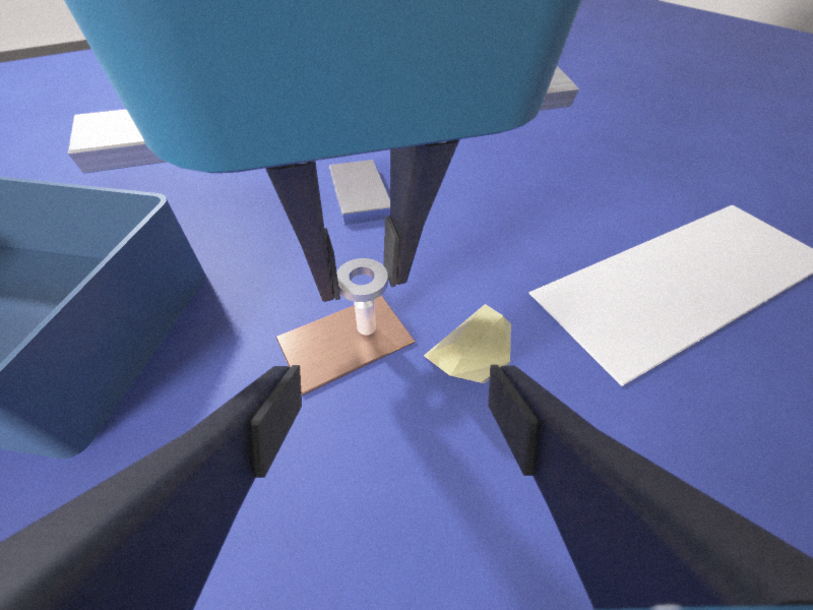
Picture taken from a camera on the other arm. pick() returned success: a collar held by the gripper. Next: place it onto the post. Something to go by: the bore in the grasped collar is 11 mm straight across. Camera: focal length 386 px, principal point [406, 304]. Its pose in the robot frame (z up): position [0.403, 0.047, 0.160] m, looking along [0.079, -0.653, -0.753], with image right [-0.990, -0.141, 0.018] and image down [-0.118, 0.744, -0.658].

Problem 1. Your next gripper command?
It's lined up and straight, so guide it straight on.

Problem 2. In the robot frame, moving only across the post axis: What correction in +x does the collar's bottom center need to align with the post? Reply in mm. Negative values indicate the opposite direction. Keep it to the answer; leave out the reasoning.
0.0

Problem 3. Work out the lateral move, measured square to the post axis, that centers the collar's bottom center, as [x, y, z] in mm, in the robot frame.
[0.0, 0.0, 0.0]

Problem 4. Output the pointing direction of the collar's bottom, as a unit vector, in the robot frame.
[0.00, 0.00, -1.00]

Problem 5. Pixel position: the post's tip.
[363, 298]

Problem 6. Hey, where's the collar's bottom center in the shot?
[362, 283]

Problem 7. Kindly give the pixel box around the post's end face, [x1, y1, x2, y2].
[358, 293, 369, 302]

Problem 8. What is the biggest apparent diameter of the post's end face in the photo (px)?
12 px

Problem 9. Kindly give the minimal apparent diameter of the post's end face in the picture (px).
9 px

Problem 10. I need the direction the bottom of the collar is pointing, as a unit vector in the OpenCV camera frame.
[-0.02, 0.66, 0.75]

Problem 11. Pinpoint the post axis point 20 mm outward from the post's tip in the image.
[360, 265]
